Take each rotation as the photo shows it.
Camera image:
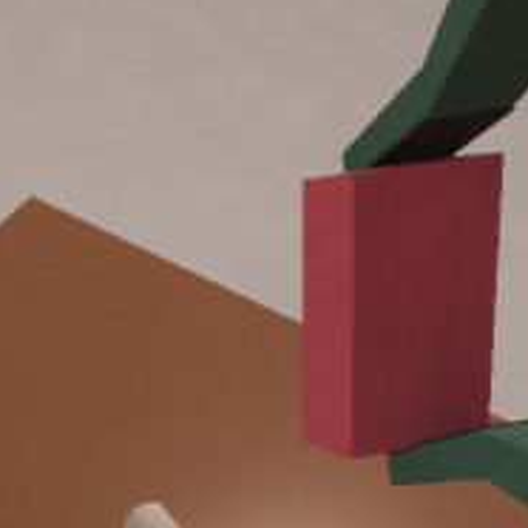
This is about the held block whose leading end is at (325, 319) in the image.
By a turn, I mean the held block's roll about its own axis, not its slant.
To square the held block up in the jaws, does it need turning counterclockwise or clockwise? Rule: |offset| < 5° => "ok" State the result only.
Counterclockwise
